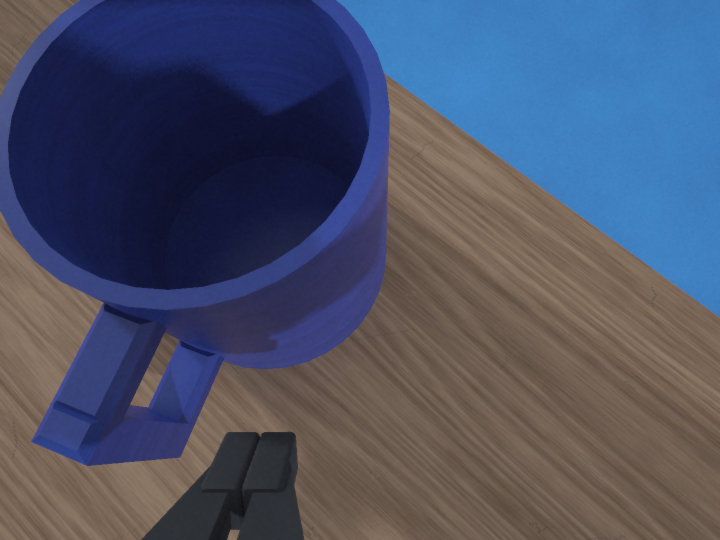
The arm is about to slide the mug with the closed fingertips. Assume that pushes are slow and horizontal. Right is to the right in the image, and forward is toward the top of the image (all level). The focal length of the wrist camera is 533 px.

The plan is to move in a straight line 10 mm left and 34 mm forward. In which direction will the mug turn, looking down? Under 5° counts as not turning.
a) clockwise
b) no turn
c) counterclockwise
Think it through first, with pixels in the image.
The push goes from [262, 450] to [226, 282].
In the image, it goes mostly up.
The center of mass is at [238, 232]. Projected to the push's height, it's at [210, 191].
The push's line passes through the center of mass.
Pushing up, through the center of mass, slides it with almost no turn.
Answer: b

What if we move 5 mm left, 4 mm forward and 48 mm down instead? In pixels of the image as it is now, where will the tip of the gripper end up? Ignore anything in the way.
[283, 432]

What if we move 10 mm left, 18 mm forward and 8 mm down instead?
[228, 363]
